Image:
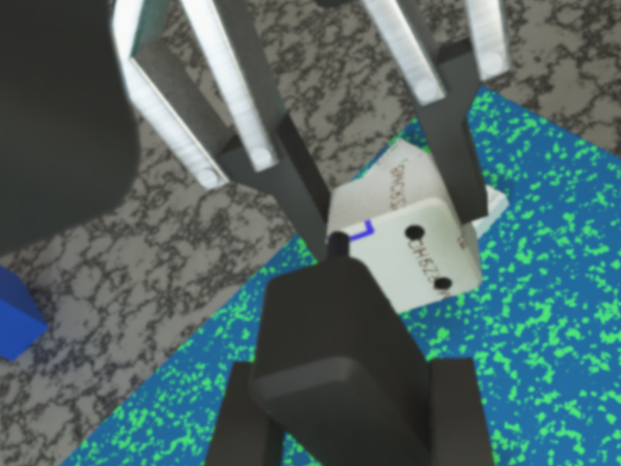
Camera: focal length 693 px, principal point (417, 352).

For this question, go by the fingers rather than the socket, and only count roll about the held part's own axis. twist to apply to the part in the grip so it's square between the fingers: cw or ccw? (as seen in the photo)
cw
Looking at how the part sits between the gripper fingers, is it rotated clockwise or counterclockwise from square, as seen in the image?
Counterclockwise
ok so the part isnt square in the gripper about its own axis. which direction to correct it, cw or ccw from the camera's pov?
cw
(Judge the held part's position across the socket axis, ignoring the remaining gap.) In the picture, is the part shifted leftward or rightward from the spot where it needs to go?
It's shifted leftward.
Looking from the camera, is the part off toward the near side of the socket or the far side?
Near side
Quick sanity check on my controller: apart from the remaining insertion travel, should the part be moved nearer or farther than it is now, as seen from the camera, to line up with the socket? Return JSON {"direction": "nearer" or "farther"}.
{"direction": "farther"}
